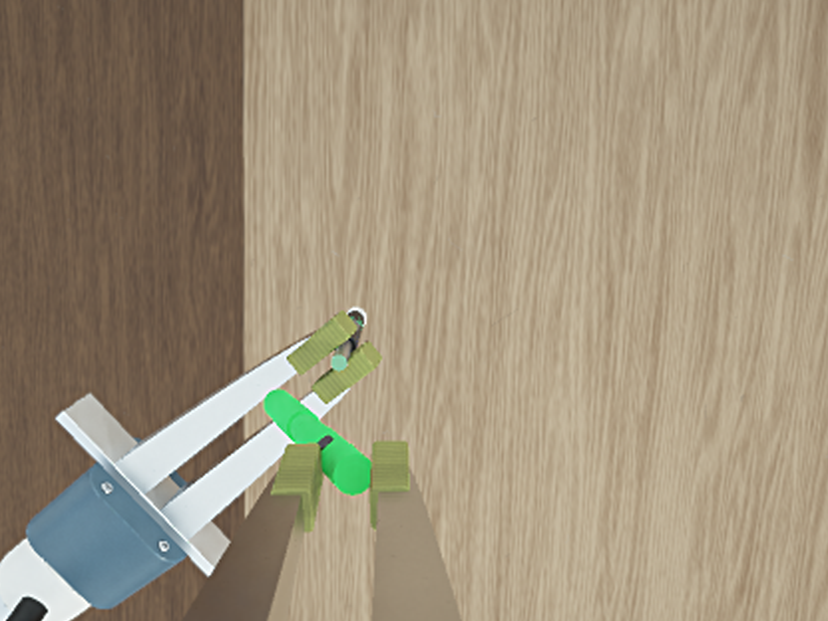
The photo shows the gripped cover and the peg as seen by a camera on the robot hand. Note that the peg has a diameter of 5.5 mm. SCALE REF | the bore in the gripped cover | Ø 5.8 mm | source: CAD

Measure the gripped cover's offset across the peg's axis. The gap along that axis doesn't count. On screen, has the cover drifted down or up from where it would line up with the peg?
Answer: Down

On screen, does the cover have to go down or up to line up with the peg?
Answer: Up
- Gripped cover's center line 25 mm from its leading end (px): [293, 418]
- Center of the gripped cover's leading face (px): [277, 403]
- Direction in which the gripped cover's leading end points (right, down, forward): [-0.30, -0.26, 0.92]
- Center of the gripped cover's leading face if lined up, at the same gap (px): [338, 363]
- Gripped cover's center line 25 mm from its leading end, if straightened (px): [266, 422]
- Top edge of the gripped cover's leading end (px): [277, 389]
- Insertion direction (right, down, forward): [0.04, -0.32, 0.95]
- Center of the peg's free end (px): [338, 362]
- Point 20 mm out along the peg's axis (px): [334, 374]

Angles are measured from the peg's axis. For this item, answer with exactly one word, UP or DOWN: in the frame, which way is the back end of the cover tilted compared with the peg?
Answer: UP

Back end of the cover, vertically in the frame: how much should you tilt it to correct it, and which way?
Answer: 2.7°, down
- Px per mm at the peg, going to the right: 2.9

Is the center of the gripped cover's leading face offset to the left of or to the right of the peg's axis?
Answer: Left

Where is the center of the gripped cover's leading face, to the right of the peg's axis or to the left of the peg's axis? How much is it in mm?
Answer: 21.0 mm left

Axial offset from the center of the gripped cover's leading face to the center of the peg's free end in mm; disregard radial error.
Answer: Can't tell exactly when looking along the axis: probably 0 to 12 mm. A look from the side would help.

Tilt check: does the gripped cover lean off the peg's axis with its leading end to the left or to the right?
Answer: Left
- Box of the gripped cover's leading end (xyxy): [263, 389, 292, 418]
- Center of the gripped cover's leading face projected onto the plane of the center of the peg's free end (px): [278, 402]
